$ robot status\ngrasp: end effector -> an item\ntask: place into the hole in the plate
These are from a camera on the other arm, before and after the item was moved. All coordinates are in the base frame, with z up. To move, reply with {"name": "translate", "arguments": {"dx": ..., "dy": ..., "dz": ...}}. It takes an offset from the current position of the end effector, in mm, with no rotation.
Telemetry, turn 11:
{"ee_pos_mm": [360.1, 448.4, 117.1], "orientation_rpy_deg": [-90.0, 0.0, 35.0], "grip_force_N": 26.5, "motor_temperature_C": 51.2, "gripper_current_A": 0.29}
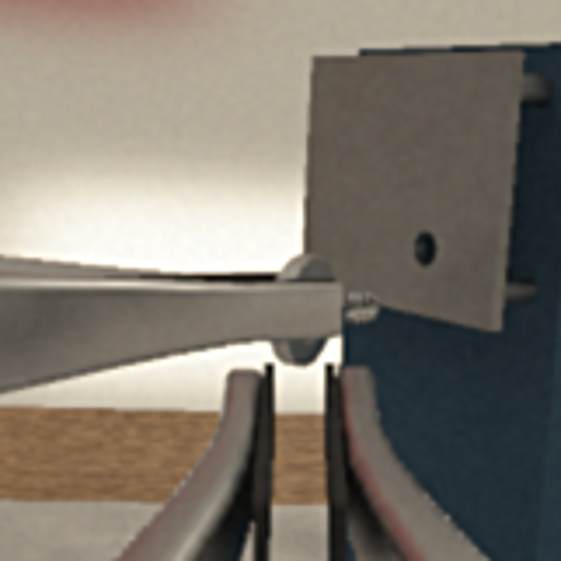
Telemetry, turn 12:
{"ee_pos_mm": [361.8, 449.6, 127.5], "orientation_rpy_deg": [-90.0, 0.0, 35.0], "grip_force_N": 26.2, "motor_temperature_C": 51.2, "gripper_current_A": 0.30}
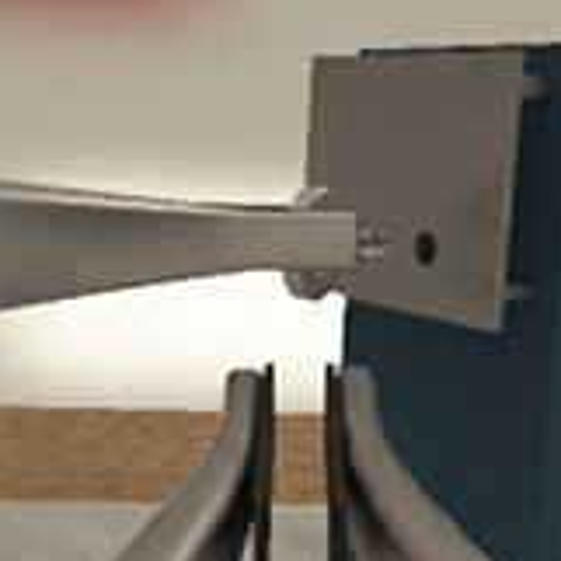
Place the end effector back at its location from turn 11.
{"name": "translate", "arguments": {"dx": -1.7, "dy": -1.2, "dz": -10.4}}
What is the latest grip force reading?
26.2 N
